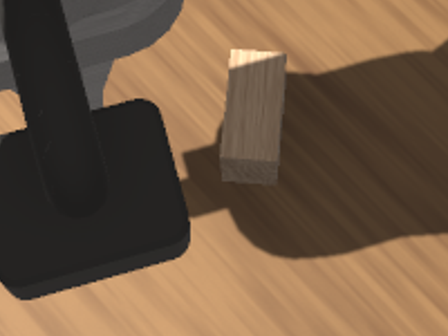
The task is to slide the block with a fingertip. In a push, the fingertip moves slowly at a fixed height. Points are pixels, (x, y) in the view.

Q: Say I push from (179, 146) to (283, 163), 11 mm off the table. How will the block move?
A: It slides, and turns counterclockwise by about 60° (seen from above).
